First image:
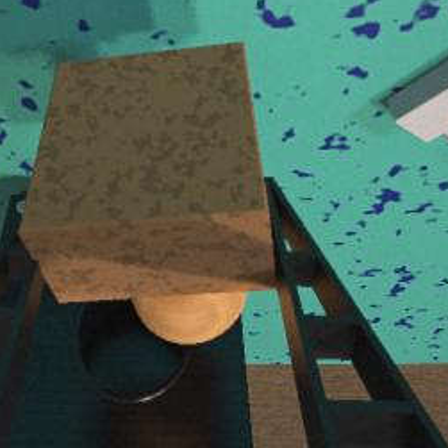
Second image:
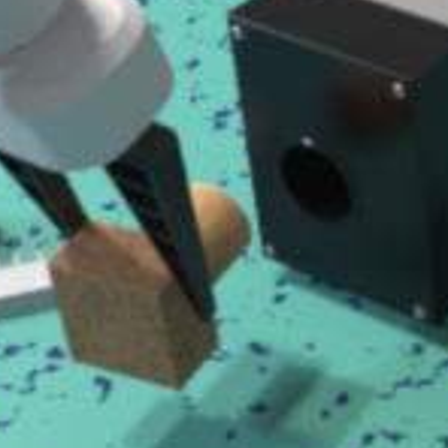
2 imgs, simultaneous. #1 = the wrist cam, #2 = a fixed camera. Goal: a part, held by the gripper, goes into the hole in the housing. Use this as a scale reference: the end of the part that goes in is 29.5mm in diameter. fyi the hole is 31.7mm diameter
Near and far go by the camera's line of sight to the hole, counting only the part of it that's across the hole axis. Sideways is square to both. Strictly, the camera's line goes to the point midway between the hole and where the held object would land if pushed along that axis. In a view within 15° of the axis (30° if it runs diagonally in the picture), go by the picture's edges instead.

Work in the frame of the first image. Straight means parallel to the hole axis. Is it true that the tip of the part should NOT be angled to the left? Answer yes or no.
no
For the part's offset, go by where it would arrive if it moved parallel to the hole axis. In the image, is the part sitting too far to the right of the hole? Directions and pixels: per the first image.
Yes
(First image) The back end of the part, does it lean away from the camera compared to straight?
Yes
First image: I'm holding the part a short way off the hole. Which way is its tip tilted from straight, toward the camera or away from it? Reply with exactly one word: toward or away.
toward
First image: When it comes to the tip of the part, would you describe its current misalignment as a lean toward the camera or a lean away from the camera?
Toward
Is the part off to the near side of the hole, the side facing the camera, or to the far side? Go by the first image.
near
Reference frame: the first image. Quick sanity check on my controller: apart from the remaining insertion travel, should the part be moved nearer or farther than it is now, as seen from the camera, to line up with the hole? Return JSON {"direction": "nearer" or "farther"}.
{"direction": "farther"}
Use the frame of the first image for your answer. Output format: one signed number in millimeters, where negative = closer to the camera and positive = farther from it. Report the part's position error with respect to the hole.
-1.0
